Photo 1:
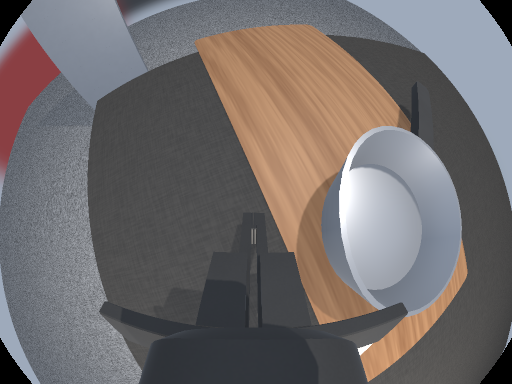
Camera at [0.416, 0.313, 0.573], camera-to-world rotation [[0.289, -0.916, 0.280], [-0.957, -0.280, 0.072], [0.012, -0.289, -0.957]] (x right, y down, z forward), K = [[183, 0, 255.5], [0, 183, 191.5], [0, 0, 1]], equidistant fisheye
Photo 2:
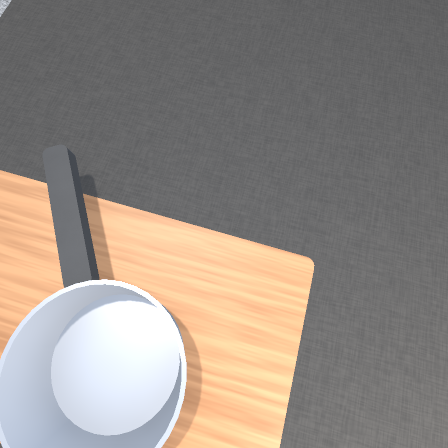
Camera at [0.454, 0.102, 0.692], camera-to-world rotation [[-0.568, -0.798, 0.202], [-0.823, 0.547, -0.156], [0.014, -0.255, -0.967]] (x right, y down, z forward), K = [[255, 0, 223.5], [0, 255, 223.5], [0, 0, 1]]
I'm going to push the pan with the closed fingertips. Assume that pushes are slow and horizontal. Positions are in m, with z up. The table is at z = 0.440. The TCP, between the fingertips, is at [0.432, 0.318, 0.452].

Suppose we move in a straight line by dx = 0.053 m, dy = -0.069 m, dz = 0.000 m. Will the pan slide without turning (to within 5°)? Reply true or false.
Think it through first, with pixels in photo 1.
The push goes from [253, 219] to [356, 178].
In photo 1, it goes mostly right.
The center of mass is at [397, 211]. Projected to the push's height, it's at [393, 212].
The push's line passes above the center of mass.
Pushing right, above the center of mass, turns it clockwise.
Answer: false

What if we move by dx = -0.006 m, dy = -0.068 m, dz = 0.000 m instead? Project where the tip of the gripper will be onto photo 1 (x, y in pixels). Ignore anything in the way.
[343, 252]

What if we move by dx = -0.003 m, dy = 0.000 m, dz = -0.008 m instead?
[252, 225]

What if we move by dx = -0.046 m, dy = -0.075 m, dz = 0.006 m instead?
[341, 310]
